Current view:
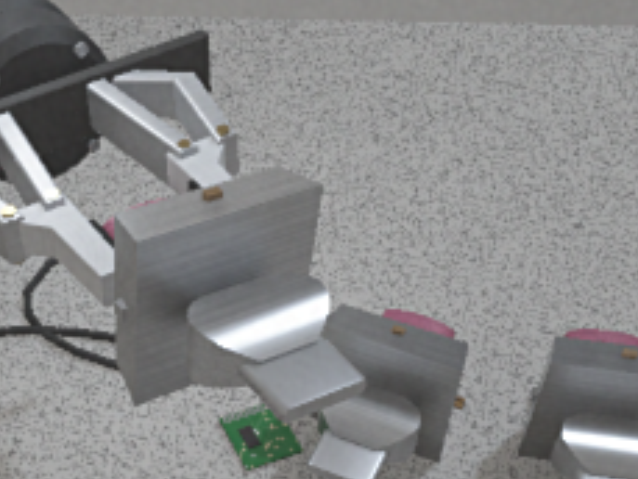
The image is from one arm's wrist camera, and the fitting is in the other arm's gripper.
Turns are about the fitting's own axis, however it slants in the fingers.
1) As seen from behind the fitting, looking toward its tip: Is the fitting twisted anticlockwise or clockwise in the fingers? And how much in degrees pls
Anticlockwise, 6°

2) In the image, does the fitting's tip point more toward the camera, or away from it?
Toward
